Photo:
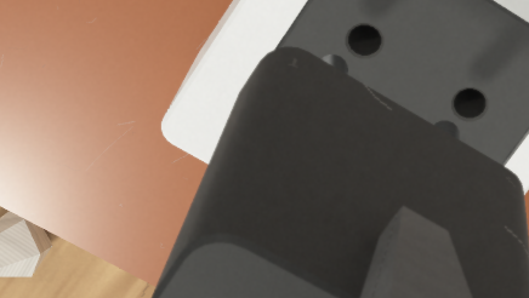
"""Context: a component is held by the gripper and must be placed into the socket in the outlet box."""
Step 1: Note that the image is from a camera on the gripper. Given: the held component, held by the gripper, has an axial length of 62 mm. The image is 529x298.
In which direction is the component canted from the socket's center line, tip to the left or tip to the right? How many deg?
0°
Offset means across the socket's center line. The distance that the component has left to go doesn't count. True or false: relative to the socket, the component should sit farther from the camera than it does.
False
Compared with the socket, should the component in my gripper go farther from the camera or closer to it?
It should go closer to the camera.
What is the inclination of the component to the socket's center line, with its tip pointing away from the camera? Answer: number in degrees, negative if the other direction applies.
-1
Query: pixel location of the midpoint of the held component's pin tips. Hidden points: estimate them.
(389, 100)
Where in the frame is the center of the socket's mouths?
(417, 73)
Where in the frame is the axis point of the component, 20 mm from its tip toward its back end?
(380, 165)
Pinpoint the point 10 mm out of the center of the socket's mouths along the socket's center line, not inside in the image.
(416, 100)
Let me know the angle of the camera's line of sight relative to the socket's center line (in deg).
23
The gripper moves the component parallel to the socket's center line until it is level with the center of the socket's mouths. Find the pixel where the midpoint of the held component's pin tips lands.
(392, 76)
